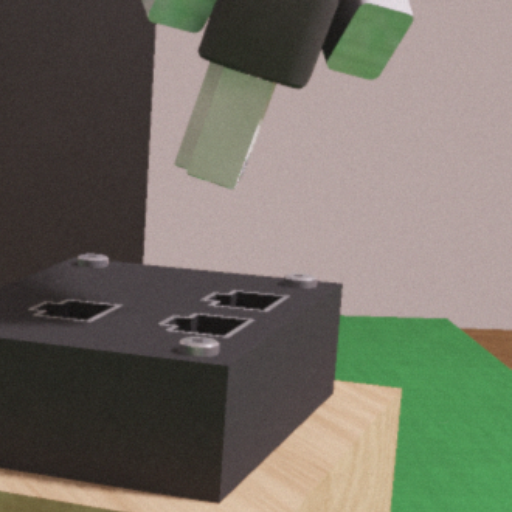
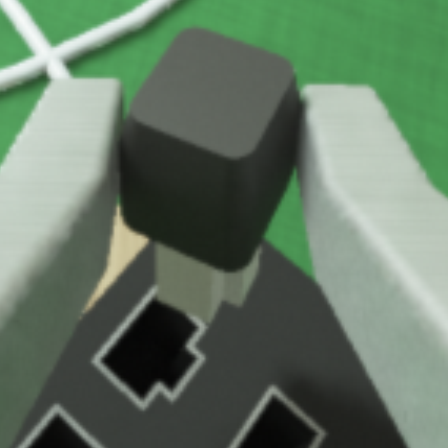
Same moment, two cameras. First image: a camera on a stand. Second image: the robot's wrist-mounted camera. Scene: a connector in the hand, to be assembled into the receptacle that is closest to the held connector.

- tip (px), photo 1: (214, 175)
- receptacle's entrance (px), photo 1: (210, 325)
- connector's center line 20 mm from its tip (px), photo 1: (266, 32)
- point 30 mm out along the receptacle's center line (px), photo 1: (224, 108)
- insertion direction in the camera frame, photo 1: [-0.01, 0.97, 0.24]
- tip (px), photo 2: (205, 270)
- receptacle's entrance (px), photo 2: (150, 343)
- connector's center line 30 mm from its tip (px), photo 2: (213, 101)
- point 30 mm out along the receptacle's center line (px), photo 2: (211, 258)
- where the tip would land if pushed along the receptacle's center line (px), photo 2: (163, 327)
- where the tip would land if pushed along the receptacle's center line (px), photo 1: (204, 328)

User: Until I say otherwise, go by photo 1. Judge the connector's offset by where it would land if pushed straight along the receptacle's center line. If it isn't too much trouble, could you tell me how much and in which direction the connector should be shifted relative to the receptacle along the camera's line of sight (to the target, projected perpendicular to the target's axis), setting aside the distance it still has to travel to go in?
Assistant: 3 mm away from the camera

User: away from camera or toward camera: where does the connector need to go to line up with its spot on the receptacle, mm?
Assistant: away from camera, 3 mm

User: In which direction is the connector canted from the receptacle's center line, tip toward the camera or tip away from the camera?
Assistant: away

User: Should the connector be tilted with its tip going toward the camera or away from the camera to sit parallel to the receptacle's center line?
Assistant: toward

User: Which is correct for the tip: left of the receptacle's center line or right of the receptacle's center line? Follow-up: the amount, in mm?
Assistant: left, 1 mm

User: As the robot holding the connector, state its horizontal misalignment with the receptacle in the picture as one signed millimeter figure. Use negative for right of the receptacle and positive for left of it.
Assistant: +1 mm

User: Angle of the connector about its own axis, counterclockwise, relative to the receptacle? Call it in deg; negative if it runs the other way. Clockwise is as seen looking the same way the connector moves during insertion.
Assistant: +10

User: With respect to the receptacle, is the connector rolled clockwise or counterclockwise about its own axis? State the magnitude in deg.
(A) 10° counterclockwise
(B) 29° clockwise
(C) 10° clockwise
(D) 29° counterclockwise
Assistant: A

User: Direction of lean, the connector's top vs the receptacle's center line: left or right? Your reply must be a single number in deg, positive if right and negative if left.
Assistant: +16

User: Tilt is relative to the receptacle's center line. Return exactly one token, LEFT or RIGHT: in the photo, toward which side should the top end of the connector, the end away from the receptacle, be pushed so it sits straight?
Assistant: LEFT

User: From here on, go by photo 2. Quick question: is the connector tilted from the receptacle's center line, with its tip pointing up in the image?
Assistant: no

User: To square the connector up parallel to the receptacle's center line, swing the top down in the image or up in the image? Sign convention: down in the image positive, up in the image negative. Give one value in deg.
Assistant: +10
